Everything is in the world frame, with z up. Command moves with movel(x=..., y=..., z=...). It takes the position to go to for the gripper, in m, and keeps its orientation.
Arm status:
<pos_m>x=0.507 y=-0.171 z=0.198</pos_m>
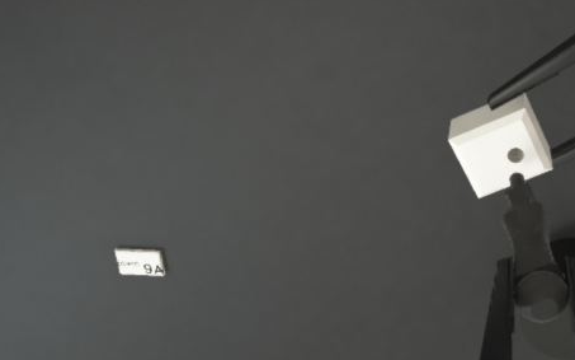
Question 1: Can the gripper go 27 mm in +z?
movel(x=0.507, y=-0.171, z=0.225)
